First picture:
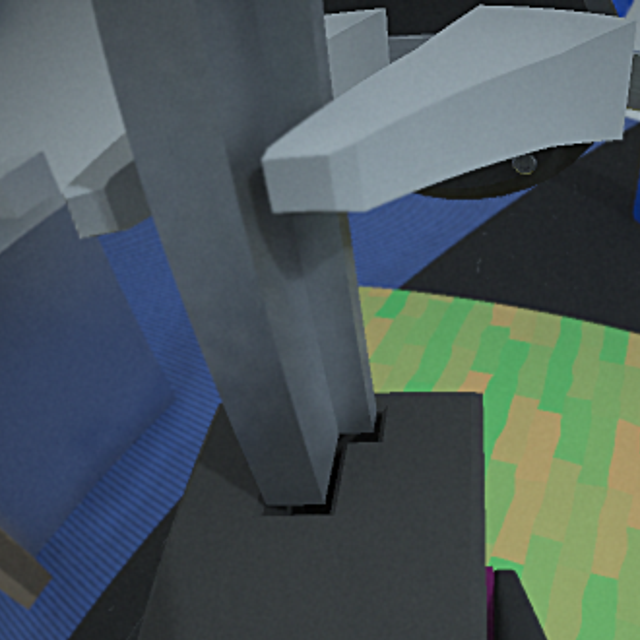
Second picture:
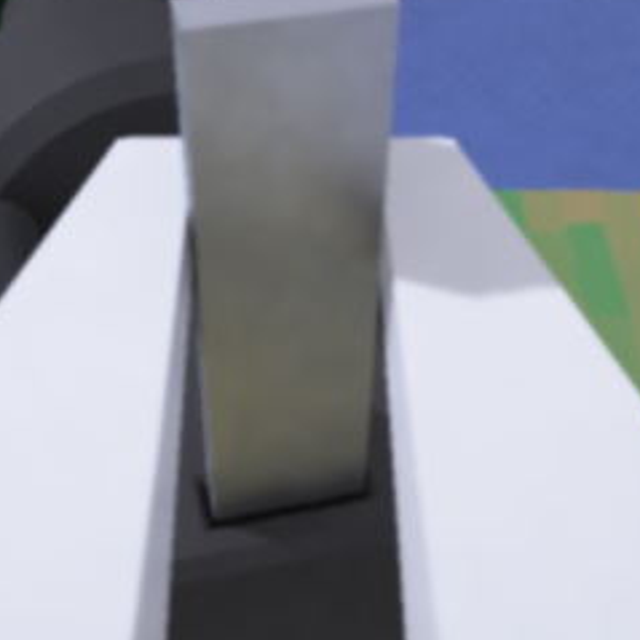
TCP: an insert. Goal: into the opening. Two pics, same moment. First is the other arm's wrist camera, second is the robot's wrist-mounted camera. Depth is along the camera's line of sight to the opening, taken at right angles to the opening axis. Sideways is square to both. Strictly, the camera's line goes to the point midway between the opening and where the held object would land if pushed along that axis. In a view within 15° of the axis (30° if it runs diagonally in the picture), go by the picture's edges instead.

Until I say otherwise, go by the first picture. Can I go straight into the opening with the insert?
Yes. It's lined up and straight, so slide it straight in.
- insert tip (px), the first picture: (307, 454)
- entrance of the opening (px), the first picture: (306, 456)
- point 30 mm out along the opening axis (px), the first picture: (246, 249)
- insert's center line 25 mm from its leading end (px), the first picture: (258, 289)
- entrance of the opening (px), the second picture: (273, 444)
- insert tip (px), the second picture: (273, 445)
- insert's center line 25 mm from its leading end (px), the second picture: (271, 292)
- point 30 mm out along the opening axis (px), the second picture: (271, 256)
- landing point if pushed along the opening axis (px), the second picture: (273, 446)
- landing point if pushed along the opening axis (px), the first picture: (307, 455)
